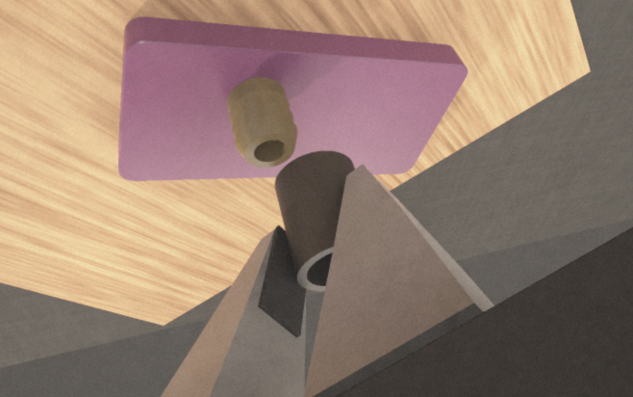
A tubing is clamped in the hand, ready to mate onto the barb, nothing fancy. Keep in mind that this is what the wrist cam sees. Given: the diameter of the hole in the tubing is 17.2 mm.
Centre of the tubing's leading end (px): (314, 177)
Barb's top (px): (270, 151)
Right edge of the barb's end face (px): (294, 143)
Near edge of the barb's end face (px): (264, 135)
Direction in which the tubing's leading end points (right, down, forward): [-0.27, -0.71, 0.65]
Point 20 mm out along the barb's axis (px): (286, 215)
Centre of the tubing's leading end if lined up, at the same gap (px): (274, 166)
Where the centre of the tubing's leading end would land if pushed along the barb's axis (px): (309, 162)
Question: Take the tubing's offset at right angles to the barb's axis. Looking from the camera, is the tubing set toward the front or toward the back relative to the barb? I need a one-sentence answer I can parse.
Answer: It is set toward the back.
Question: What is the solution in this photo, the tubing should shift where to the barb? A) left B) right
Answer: A
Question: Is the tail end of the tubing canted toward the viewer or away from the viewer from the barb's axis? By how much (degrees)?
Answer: 0°
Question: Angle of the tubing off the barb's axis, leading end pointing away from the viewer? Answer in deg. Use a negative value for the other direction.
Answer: 0
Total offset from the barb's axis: 12.9 mm
